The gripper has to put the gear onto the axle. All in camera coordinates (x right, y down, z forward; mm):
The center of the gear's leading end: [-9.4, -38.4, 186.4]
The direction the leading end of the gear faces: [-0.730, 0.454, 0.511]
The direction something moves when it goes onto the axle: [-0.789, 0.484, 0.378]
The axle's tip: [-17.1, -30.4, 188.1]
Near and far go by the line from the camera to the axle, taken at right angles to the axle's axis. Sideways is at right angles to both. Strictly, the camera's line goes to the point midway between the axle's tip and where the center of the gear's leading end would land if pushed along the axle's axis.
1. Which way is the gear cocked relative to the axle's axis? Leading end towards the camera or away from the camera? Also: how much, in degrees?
away, 8°
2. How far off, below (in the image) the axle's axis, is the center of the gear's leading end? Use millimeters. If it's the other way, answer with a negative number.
-2.2
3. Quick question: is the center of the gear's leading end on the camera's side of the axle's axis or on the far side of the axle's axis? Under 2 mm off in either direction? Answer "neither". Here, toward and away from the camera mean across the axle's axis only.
far side
